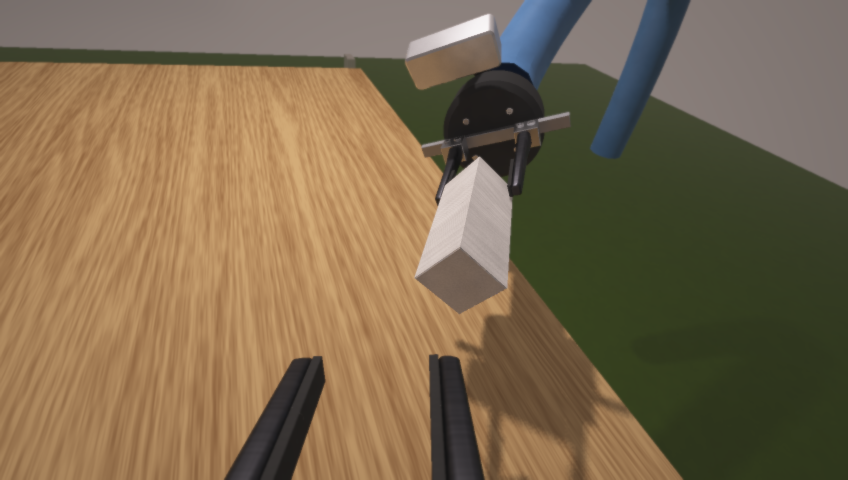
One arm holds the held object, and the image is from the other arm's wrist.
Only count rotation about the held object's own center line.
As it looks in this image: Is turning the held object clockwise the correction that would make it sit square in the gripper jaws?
Yes
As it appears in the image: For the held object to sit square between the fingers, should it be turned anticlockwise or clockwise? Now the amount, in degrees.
29° clockwise
